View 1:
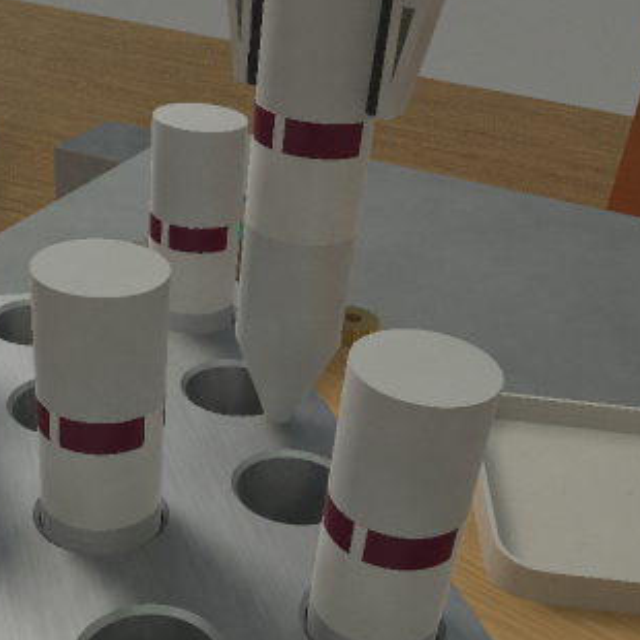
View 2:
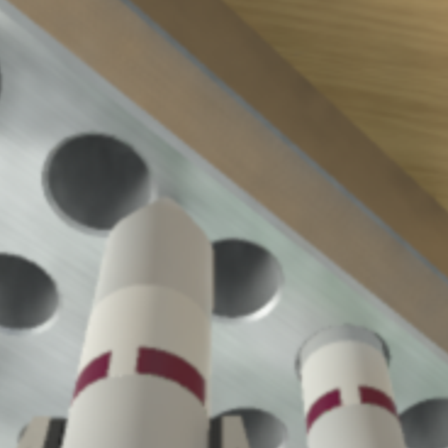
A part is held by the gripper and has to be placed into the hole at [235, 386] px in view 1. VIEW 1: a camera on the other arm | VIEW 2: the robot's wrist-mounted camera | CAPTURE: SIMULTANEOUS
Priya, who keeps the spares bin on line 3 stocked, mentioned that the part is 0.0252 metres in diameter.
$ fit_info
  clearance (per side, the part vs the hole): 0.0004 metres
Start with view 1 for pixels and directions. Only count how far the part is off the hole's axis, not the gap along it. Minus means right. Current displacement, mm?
-12 mm
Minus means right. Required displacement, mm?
12 mm
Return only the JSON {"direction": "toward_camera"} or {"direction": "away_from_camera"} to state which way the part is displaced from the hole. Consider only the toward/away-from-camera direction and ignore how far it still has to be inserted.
{"direction": "toward_camera"}
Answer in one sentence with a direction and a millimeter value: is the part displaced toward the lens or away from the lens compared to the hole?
It is displaced 12 mm toward the lens.
